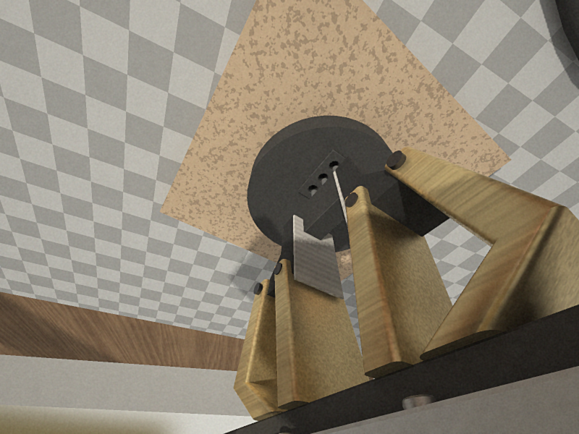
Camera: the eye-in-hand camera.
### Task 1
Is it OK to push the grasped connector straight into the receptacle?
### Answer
Yes. It's lined up and straight, so slide it straight in.
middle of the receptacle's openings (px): [323, 178]
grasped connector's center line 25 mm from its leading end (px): [331, 214]
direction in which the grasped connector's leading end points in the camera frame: [0.00, -0.65, 0.76]
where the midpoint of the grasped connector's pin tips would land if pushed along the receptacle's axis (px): [323, 177]
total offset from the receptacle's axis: 1 mm
